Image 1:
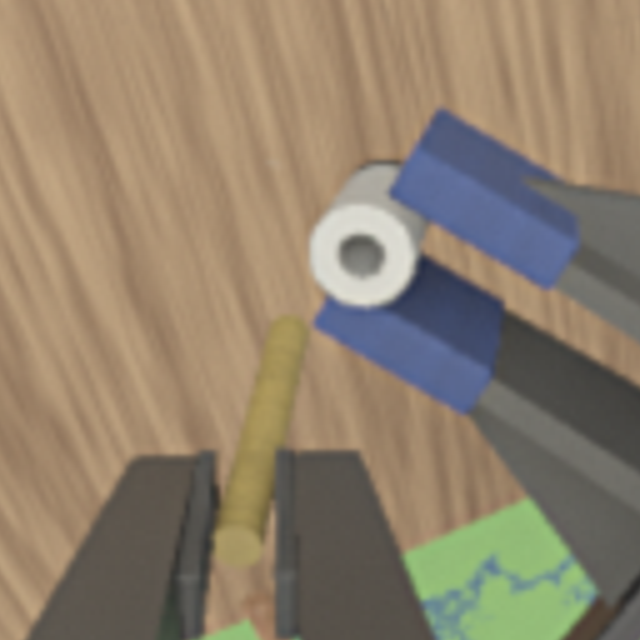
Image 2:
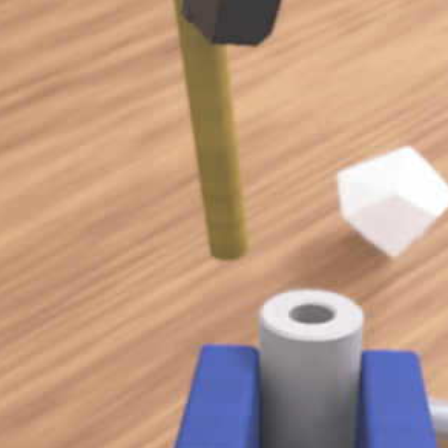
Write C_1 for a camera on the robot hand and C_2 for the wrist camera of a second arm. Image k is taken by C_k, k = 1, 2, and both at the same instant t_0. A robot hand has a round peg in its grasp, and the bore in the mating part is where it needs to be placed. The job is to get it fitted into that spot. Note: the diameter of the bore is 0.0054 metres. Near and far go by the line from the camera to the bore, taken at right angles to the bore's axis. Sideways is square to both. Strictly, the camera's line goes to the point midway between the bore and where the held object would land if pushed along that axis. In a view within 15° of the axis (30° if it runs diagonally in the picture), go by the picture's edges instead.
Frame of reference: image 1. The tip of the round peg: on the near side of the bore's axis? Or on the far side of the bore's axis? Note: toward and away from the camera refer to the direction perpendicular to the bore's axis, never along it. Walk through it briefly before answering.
Image 1: tip at (289, 332), bore at (360, 257)
Image 2: tip at (229, 250), bore at (311, 311)
Let g be the gap along the axis, d the offset away from image 1's camera, and s the offset to the right in image 1
s ≈ -3.0 mm
In image 1 it looks 11.0 mm out along the axis: 0.34 g + 0.94 d + 0.03 s = 11.0
In image 2 it looks 6.7 mm out along the axis: 0.88 g - 0.01 d - 0.47 s = 6.7
Solving: g = 6.1 mm, d = 9.6 mm
Answer: Far side
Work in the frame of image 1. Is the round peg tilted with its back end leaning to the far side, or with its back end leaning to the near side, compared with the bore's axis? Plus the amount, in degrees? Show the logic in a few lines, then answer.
If it were straight, the round peg would be seen about 25° from end-on
It's seen about 30° from end-on
Its back end leans 30 - 25 = 5° to the far side, so its tip points to the near side
Answer: Far side, 5 deg
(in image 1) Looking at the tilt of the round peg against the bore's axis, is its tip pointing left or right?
Left
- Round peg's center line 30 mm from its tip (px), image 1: (249, 494)
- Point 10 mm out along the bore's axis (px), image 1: (345, 286)
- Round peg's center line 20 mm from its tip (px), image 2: (208, 81)
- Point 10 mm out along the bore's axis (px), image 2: (314, 231)
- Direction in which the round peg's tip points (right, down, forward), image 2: [0.05, 0.81, 0.59]
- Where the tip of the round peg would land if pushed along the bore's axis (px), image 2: (230, 298)
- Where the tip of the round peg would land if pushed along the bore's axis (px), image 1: (300, 313)
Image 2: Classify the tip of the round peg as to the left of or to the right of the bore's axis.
Left
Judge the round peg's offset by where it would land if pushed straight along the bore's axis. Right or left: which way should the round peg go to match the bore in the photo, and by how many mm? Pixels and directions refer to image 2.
Right, 9.5 mm
